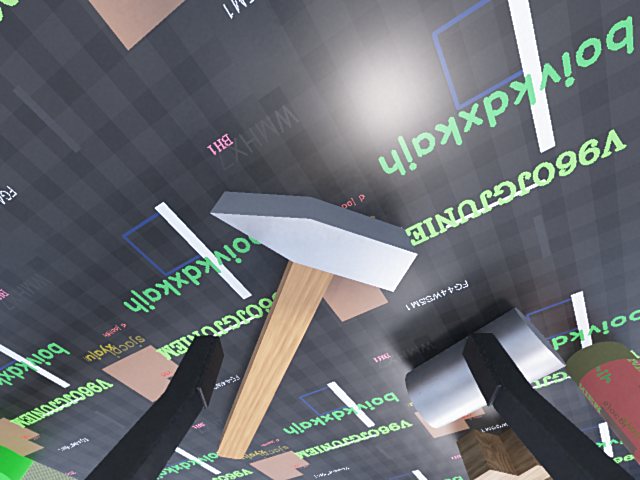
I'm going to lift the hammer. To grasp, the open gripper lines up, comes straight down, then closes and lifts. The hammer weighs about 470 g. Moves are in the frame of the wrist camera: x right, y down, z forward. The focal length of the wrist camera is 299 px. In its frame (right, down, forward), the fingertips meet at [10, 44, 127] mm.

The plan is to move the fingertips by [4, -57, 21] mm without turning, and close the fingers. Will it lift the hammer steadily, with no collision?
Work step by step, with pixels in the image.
Open fingertips: [242, 214] and [451, 213]
Their height above the table: 16 mm
Way in: a finger hits the hammer at [236, 214].
Answer: No.

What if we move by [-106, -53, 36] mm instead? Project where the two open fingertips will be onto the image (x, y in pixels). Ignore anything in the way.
[47, 225] and [237, 223]

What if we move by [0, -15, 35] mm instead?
[243, 295] and [433, 294]

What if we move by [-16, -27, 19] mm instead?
[202, 276] and [414, 274]

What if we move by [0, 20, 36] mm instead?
[243, 359] and [432, 358]
